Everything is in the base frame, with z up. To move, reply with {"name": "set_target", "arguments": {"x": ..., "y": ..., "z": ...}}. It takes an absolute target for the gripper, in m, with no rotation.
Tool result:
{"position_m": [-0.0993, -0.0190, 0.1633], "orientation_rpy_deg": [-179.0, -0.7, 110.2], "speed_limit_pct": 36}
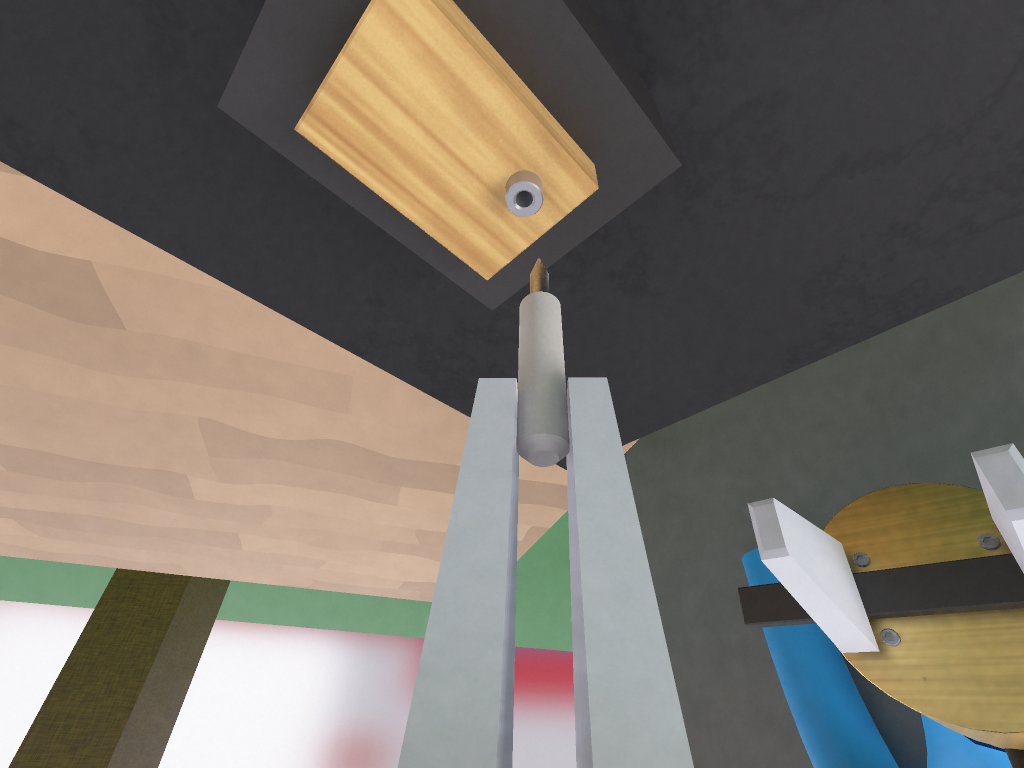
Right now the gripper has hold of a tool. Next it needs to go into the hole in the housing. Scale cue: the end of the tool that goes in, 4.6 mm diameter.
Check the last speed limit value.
36%
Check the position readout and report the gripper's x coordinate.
-0.0993 m
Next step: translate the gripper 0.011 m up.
{"name": "set_target", "arguments": {"x": -0.0993, "y": -0.0190, "z": 0.1743}}
